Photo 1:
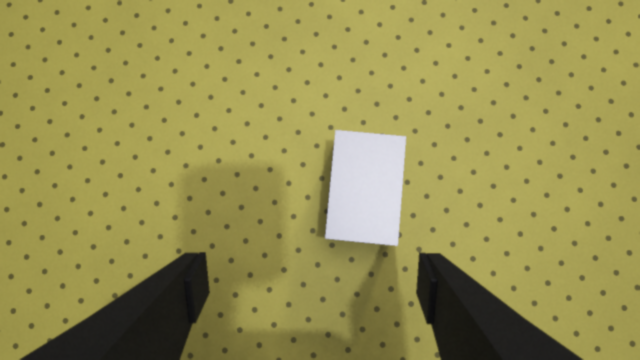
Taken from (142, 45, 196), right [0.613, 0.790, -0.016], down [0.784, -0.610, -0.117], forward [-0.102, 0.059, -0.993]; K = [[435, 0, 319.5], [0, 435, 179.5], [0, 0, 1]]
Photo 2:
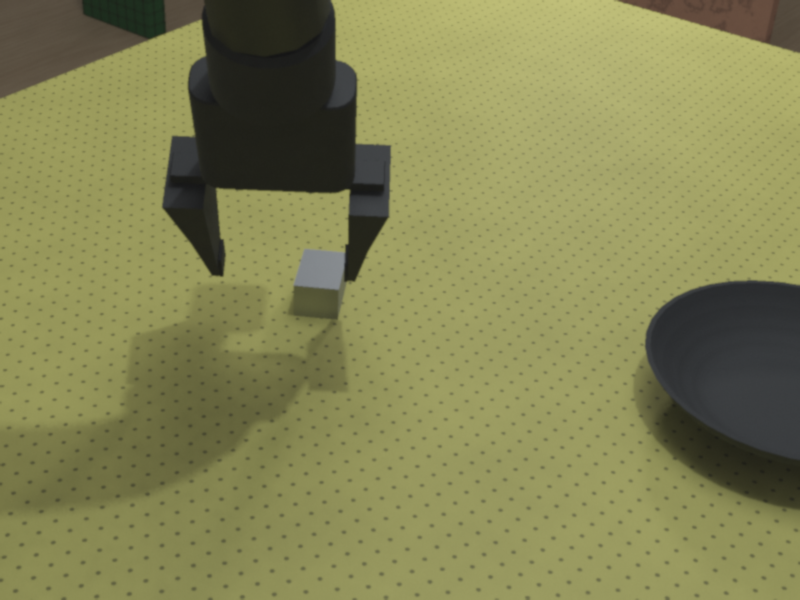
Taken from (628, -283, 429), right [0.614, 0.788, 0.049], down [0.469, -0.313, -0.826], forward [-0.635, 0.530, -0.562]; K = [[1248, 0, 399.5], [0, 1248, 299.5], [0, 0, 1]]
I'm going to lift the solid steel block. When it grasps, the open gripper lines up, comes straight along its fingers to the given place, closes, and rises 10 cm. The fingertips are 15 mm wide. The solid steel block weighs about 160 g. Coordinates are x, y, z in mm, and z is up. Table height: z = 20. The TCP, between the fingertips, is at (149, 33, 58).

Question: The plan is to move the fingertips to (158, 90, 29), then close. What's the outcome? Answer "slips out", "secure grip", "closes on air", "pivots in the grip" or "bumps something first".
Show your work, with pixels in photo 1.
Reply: Open fingertips: (361, 191) and (532, 191)
Their height above the table: 9 mm
Way in: a finger hits the solid steel block at (363, 223).
Answer: bumps something first

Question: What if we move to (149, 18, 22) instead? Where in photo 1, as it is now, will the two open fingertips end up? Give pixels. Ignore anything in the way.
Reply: (201, 288) and (367, 288)

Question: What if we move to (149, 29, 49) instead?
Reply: (206, 276) and (402, 277)

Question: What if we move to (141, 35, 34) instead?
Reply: (216, 244) and (392, 244)

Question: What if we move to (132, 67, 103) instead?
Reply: (231, 133) and (529, 132)
